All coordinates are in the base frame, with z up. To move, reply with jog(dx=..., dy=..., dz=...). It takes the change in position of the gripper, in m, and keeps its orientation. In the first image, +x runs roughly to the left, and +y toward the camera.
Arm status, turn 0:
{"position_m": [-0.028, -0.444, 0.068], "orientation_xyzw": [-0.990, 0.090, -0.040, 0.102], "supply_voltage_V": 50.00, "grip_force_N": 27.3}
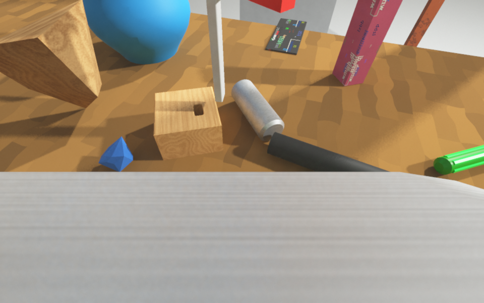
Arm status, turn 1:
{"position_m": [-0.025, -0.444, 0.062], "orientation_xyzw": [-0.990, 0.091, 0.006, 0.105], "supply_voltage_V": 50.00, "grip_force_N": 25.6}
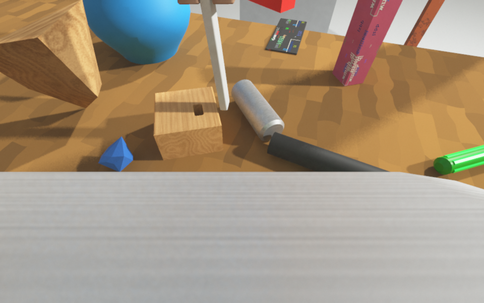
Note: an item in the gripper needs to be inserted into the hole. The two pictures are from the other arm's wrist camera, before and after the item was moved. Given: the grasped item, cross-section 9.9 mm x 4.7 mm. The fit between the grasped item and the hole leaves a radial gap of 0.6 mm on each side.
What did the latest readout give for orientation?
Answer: [-0.990, 0.091, 0.006, 0.105]
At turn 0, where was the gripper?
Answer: [-0.028, -0.444, 0.068]
